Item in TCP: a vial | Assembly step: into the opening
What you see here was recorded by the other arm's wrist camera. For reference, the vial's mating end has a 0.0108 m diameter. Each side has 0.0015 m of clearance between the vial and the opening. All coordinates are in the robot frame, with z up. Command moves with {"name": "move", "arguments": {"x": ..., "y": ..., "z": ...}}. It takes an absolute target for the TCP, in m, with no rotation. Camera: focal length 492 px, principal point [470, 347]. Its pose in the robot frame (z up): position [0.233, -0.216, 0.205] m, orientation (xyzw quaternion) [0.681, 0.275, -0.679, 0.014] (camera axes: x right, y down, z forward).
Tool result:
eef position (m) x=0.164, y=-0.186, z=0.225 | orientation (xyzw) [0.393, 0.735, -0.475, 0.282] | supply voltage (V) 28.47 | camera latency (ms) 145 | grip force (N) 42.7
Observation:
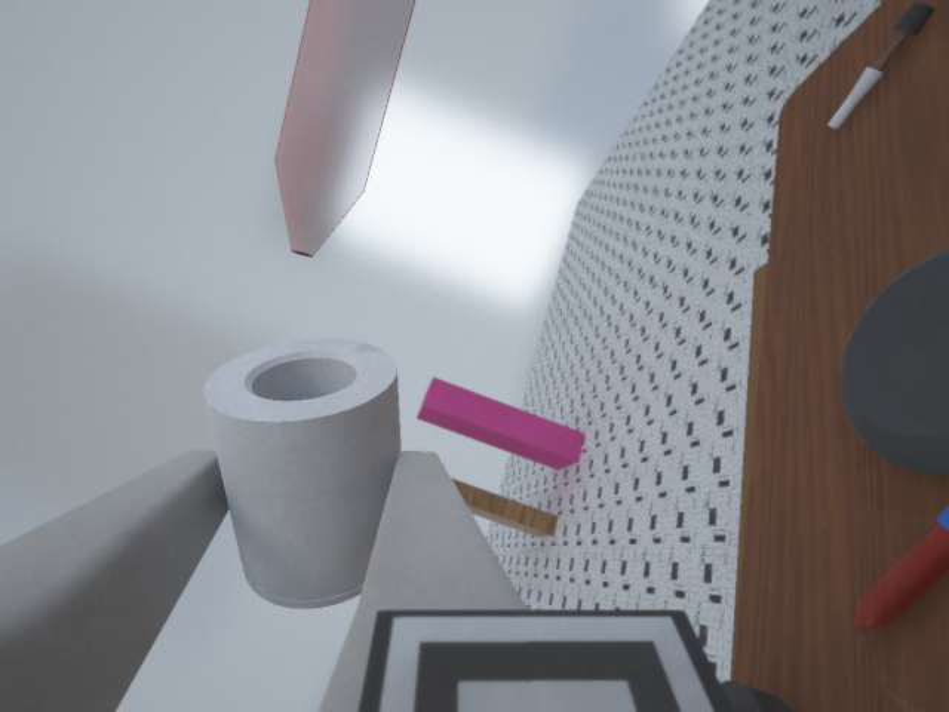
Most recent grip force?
42.7 N
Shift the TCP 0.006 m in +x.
{"name": "move", "arguments": {"x": 0.170, "y": -0.186, "z": 0.225}}
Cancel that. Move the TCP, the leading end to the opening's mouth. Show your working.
Now at x=0.164, y=-0.186, z=0.225
Move by x=0.001, y=-0.016, z=-0.005
x: 0.164 + 0.001 = 0.165
y: -0.186 - 0.016 = -0.202
z: 0.225 - 0.005 = 0.220
So: {"name": "move", "arguments": {"x": 0.165, "y": -0.202, "z": 0.220}}
